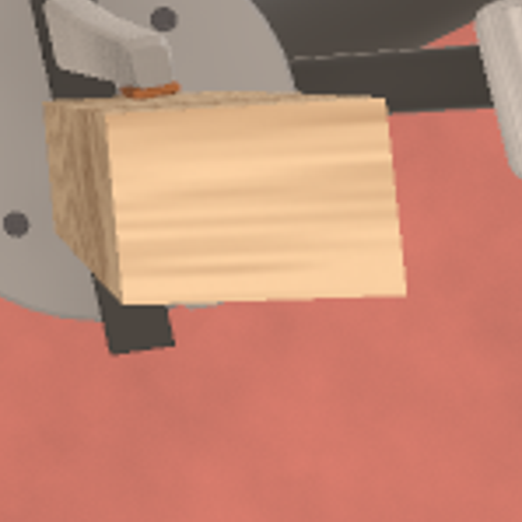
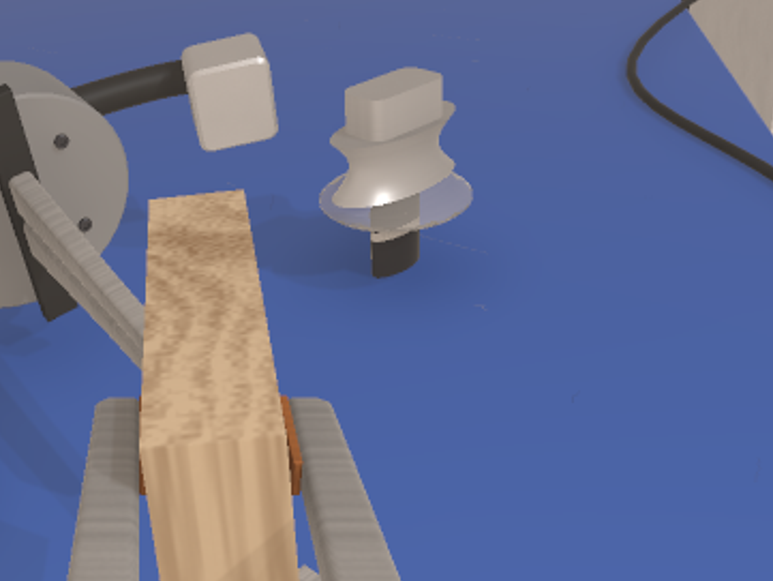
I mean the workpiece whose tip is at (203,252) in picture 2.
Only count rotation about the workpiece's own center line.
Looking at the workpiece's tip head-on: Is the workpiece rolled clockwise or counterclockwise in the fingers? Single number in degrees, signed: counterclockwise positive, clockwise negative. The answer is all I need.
-7.4
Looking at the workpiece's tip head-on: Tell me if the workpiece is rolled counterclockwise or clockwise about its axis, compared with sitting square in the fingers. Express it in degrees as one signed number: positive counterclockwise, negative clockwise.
-7.4
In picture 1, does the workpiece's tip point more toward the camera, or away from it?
Toward
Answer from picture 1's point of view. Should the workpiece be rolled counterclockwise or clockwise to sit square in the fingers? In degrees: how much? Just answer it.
7.4° counterclockwise
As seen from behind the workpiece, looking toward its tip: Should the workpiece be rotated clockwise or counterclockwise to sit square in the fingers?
Clockwise
